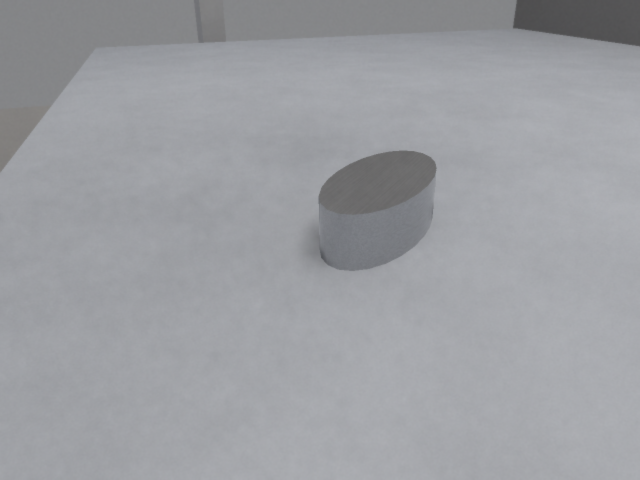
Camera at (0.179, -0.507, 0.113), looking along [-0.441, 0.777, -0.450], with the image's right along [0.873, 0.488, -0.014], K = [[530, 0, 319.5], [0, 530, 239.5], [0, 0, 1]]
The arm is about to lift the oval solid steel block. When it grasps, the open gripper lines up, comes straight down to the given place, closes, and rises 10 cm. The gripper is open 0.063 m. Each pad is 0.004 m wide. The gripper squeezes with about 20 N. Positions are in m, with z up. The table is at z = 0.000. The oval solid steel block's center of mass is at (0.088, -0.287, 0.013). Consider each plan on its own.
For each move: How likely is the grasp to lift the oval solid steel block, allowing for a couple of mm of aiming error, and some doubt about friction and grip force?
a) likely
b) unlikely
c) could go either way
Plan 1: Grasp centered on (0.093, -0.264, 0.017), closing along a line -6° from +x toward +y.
c
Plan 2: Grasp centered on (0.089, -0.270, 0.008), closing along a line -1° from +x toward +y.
a
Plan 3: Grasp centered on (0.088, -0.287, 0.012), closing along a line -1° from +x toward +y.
a
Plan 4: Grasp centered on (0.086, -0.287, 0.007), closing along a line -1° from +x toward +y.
a
